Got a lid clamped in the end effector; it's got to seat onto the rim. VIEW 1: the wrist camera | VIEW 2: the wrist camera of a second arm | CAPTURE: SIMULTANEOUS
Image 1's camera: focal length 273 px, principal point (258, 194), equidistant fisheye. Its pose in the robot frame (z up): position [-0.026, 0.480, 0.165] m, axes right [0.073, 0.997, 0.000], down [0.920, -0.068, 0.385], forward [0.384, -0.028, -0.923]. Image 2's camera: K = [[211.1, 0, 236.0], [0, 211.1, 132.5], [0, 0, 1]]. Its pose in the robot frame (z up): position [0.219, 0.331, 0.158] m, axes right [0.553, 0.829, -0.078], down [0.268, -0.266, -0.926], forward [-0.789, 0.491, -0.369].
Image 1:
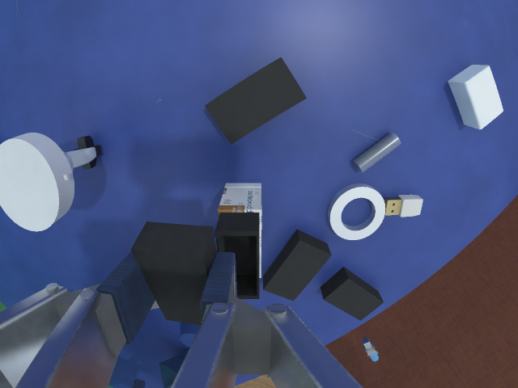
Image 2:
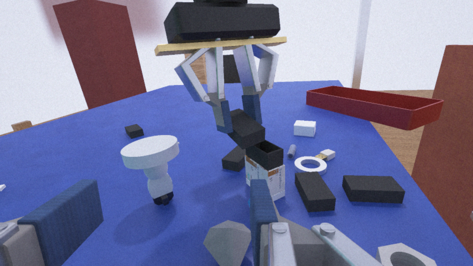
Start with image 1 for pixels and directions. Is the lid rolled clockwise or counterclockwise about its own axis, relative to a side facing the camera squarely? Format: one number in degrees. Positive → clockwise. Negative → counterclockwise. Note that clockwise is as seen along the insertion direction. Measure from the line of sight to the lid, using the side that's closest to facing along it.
-22
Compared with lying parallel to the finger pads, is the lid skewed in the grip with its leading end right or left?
Right
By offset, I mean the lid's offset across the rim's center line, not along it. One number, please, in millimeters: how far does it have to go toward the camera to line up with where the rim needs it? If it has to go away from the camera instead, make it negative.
-7 mm
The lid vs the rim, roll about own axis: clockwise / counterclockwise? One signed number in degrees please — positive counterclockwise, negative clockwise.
0
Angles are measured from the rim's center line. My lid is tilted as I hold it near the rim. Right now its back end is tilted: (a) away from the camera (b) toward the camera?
a
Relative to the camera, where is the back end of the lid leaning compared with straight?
Away from the camera
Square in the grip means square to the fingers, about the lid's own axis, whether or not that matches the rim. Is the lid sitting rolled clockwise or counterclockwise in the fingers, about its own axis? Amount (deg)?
1° counterclockwise
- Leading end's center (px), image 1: (189, 266)
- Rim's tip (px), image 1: (238, 268)
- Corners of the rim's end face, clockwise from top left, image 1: (215, 230), (259, 231), (259, 299), (221, 298)
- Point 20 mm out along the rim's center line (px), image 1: (236, 296)
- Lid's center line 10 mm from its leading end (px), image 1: (183, 284)
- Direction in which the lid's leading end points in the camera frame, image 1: [0.08, -0.57, 0.82]
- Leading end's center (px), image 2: (240, 133)
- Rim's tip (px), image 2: (263, 144)
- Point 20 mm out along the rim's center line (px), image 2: (262, 127)
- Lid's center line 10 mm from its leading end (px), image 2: (240, 125)
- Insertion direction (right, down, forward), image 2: [0.08, 0.93, 0.37]
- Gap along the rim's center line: 15 mm
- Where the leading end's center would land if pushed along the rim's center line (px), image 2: (241, 145)
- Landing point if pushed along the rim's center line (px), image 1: (196, 247)
